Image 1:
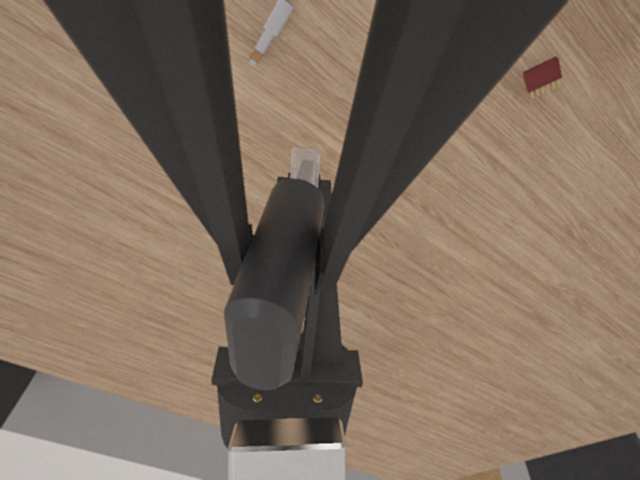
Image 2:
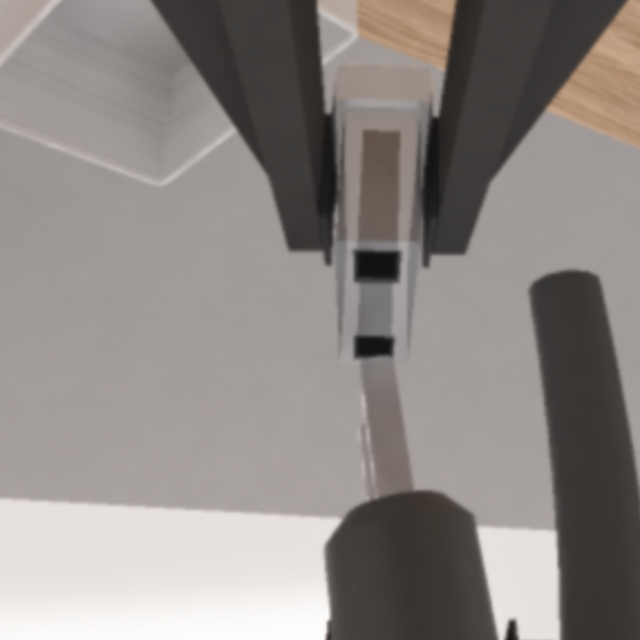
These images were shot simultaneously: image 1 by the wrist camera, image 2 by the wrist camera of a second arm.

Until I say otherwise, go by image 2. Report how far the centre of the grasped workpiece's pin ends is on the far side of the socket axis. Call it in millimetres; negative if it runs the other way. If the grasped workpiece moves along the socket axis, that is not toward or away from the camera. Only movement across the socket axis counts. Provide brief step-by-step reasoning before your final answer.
Image 2: tip at [374, 399], socket at [375, 310]
Image 1: tip at [305, 192], socket at [303, 217]
Let g be the gap along the axis, d the offset away from image 2's camera, and s the offset to the right in image 2
s ≈ 0.3 mm
In image 2 it looks 11.3 mm out along the axis: 0.9 g + 0.43 d = 11.3
In image 1 it looks -9.2 mm out along the axis: 0.67 g - 0.74 d - 0.04 s = -9.2
Solving: g = 4.6 mm, d = 16.6 mm
Final answer: 16.6

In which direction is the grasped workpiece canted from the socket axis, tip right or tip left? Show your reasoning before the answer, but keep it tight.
Tip at [374, 399]
20 mm back along its center line: [397, 567]
If it were straight, that would be at [368, 570]
The difference has a component of 29.2 px right
At about 8.55 px/mm, that's 29.2 / 8.55 = 3.4 mm
Its rear end leans asin(3.4 / 20) = 10° that way, so its tip points left
Final answer: Left
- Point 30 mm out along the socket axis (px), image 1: [302, 277]
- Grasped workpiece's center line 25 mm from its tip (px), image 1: [291, 241]
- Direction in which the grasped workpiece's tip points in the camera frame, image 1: [0.14, -0.67, 0.73]
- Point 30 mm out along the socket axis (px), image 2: [365, 597]
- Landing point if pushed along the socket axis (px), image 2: [375, 365]
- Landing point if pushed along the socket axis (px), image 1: [305, 184]
